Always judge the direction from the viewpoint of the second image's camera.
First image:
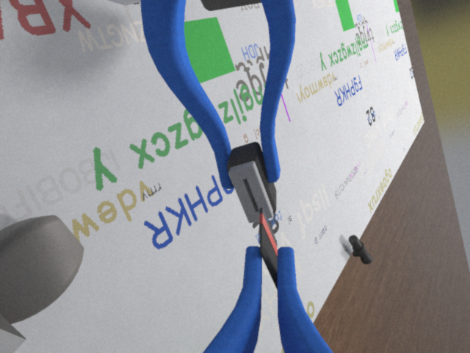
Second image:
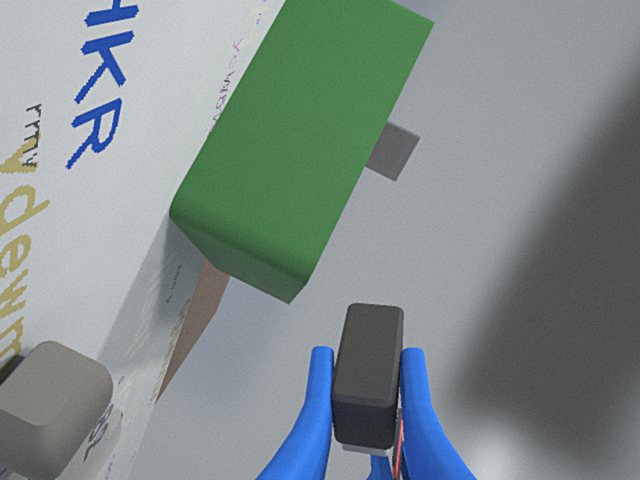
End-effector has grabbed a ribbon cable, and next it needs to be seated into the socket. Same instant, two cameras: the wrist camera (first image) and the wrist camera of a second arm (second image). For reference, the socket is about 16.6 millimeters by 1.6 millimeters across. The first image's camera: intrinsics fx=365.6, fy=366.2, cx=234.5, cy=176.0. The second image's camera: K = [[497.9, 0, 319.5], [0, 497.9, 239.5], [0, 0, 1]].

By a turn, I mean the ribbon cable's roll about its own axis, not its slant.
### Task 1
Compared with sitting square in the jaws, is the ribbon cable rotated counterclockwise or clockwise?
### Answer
Clockwise
